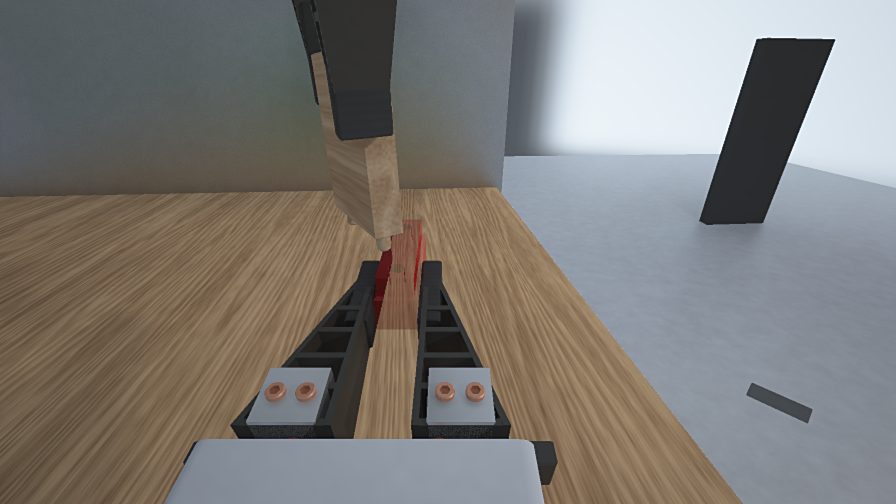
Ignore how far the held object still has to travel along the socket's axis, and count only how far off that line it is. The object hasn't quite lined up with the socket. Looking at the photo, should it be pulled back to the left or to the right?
It should be pulled back to the right.
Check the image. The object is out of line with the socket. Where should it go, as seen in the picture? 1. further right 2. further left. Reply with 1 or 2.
1
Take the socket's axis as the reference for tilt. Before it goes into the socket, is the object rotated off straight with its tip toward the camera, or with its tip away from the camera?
It's rotated with its tip toward the camera.
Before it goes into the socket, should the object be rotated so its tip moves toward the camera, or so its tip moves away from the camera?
It should be rotated so its tip moves away from the camera.
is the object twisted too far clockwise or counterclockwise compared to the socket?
counterclockwise
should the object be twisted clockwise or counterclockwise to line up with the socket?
clockwise
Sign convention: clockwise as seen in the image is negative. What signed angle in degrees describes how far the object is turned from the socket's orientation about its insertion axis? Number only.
32
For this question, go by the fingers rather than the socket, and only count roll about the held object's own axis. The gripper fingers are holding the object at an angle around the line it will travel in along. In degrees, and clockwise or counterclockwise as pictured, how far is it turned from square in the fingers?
9 degrees, counterclockwise
